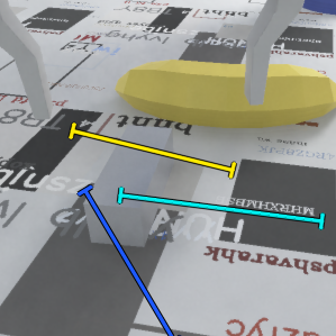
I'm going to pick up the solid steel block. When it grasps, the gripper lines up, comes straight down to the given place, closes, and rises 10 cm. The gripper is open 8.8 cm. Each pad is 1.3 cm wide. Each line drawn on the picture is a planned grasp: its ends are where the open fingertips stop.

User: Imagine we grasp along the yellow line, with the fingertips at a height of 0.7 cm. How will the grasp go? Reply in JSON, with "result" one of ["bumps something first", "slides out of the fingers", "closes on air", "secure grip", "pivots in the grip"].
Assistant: {"result": "secure grip"}
